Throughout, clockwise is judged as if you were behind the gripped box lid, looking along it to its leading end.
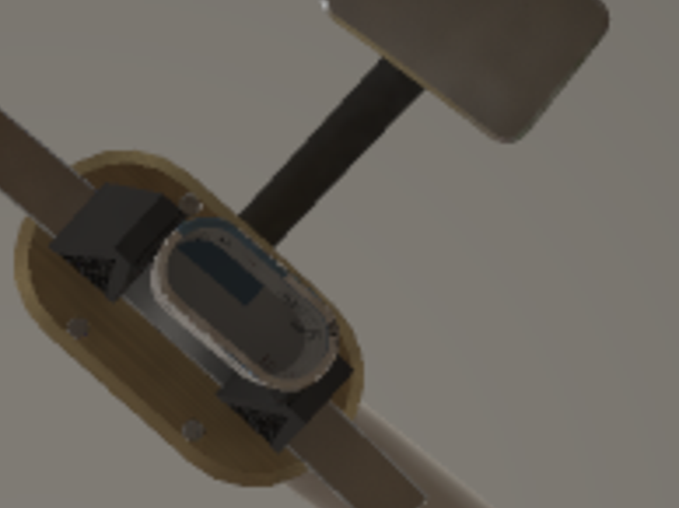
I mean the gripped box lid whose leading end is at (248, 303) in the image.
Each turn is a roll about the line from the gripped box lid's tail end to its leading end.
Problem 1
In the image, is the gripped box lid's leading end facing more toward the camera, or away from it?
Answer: toward
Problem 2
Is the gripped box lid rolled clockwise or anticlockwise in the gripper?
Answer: clockwise
